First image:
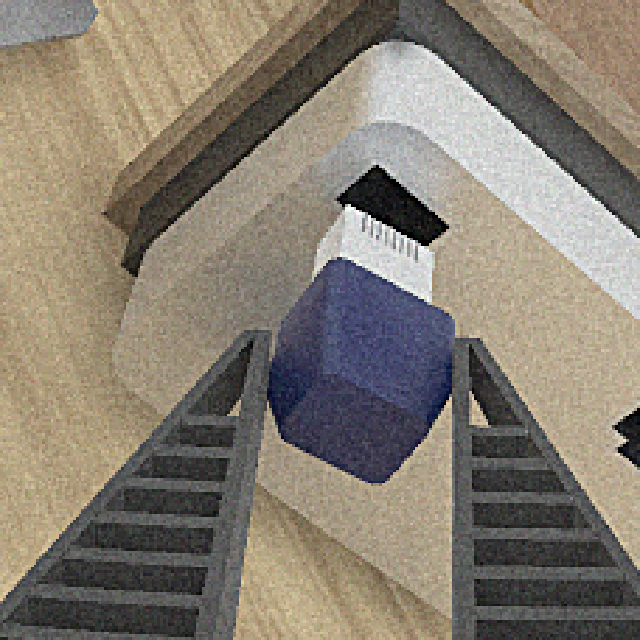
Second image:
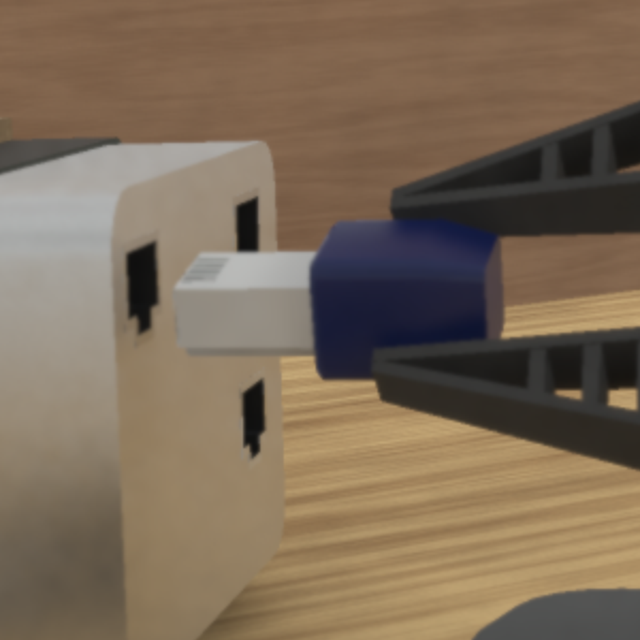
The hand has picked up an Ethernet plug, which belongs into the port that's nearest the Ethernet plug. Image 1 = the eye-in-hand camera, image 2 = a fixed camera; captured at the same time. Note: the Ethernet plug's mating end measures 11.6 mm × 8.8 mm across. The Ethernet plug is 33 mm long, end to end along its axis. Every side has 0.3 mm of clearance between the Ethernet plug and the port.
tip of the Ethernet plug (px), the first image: (376,247)
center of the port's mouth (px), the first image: (393,213)
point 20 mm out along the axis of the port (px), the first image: (381,313)
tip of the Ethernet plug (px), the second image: (187,299)
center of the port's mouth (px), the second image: (142,279)
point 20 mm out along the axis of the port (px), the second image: (325,278)
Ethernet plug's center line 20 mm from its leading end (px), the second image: (373,299)
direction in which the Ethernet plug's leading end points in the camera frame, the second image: [-0.95, 0.00, 0.32]
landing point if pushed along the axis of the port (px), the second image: (142,299)
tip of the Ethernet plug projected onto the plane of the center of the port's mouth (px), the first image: (379,223)
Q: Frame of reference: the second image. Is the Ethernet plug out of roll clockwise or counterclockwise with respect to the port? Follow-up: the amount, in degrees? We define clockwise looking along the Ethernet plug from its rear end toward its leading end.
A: 12° counterclockwise
